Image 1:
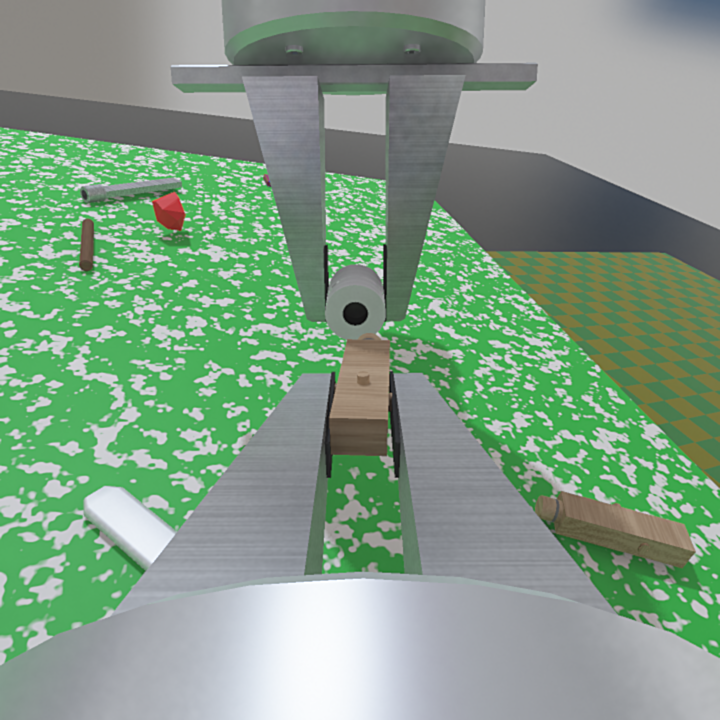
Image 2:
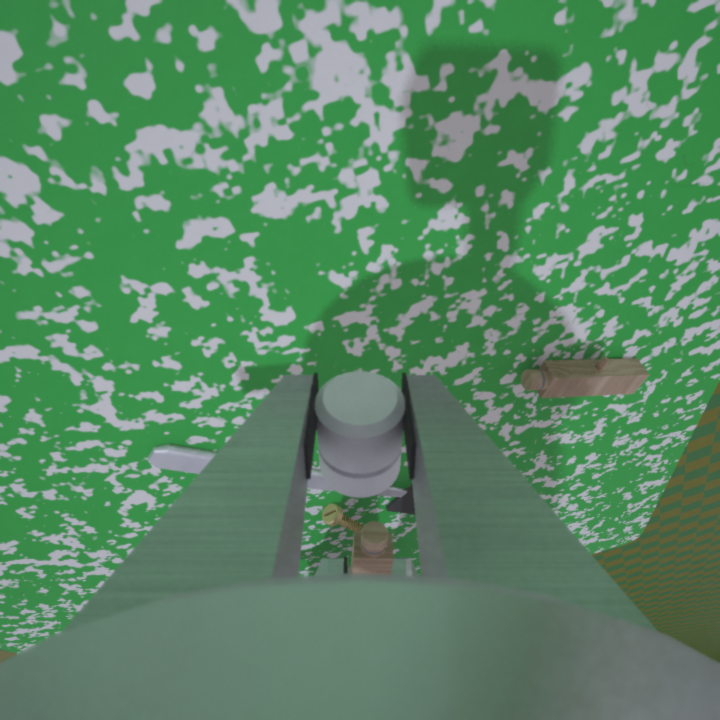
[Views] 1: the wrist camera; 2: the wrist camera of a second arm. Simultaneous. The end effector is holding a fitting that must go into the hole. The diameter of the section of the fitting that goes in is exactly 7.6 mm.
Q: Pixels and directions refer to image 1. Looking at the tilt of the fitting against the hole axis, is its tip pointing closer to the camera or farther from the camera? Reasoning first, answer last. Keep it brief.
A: If it were straight, the fitting would be seen about 26° from end-on
It's seen about 22° from end-on
Its rear end leans 26 - 22 = 4° closer to the camera, so its tip points farther from the camera
=> farther
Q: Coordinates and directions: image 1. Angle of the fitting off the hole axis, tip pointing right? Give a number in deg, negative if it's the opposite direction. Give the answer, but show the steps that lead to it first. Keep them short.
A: Tip at (369, 344)
30 mm back along its center line: (363, 394)
If it were straight, that would be at (371, 402)
The difference has a component of 7.7 px left
At about 4.34 px/mm, that's 7.7 / 4.34 = 1.8 mm
Its rear end leans asin(1.8 / 30) = 3° that way, so its tip points right
=> 3
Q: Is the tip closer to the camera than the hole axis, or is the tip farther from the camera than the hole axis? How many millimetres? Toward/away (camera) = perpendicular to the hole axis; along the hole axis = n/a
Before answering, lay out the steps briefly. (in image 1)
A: Image 1: tip at (369, 344), hole at (355, 313)
Image 2: tip at (375, 532), hole at (359, 462)
Let g be the gap along the axis, d the offset away from image 1's camera, and s the offset to the right in image 1
s ≈ 4.3 mm
In image 1 it looks 8.6 mm out along the axis: 0.39 g + 0.92 d - 0.03 s = 8.6
In image 2 it looks 19.3 mm out along the axis: 0.59 g - 0.81 d = 19.3
Solving: g = 28.9 mm, d = -2.8 mm
=> 2.8 mm closer
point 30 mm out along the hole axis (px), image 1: (354, 355)
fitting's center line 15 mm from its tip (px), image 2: (371, 560)
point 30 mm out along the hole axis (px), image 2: (359, 525)
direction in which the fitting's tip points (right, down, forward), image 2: [0.06, -0.78, -0.63]
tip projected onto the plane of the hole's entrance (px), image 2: (377, 471)
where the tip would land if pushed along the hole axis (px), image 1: (368, 306)
